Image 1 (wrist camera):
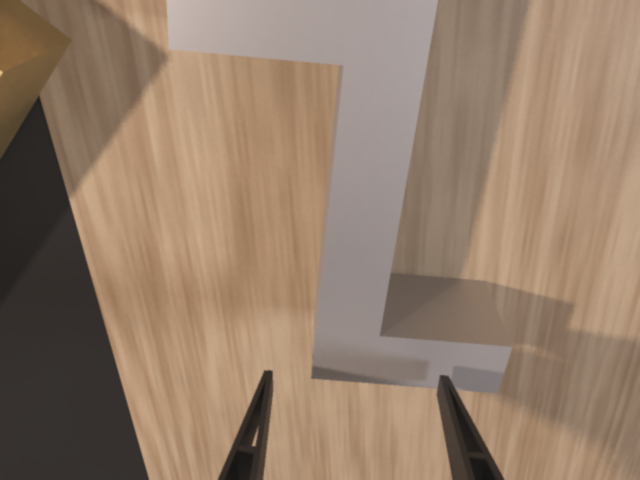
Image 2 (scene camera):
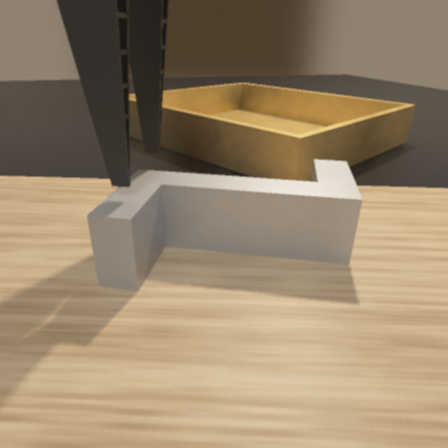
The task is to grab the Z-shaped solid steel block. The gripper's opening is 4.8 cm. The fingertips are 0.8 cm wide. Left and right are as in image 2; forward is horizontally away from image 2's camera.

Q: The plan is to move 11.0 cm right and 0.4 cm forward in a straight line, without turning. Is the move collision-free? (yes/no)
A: yes
